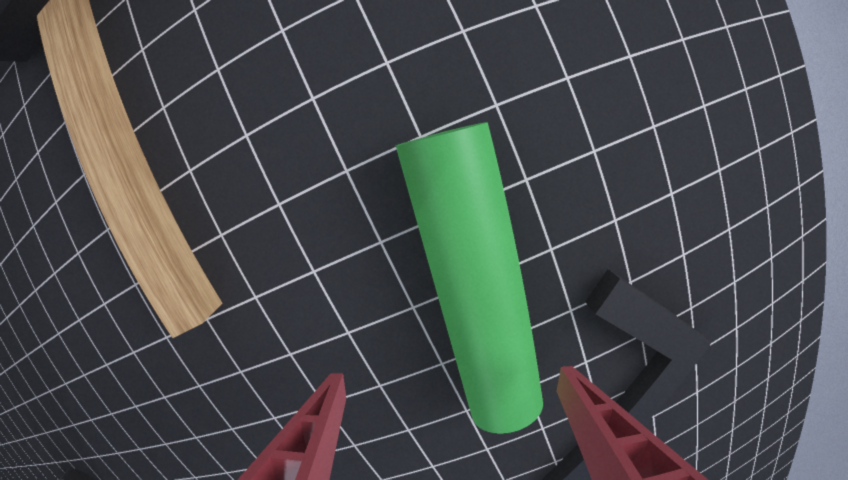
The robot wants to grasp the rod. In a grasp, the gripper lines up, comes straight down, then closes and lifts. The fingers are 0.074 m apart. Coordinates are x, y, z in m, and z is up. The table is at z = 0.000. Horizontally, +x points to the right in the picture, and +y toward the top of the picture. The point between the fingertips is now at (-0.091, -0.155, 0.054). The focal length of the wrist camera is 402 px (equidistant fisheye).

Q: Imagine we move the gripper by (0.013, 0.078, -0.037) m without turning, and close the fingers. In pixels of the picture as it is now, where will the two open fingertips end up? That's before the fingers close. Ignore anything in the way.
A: (385, 142) and (580, 145)

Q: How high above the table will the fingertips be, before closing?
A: 0.017 m

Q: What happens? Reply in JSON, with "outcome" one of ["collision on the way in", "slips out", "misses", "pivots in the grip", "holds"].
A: {"outcome": "holds"}

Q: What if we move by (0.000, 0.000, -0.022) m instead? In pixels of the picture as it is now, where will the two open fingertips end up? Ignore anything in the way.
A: (352, 352) and (541, 347)

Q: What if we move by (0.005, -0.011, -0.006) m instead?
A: (363, 400) and (562, 392)

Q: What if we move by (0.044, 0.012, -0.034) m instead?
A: (464, 312) and (629, 303)

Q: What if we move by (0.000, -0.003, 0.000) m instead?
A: (345, 392) and (557, 385)
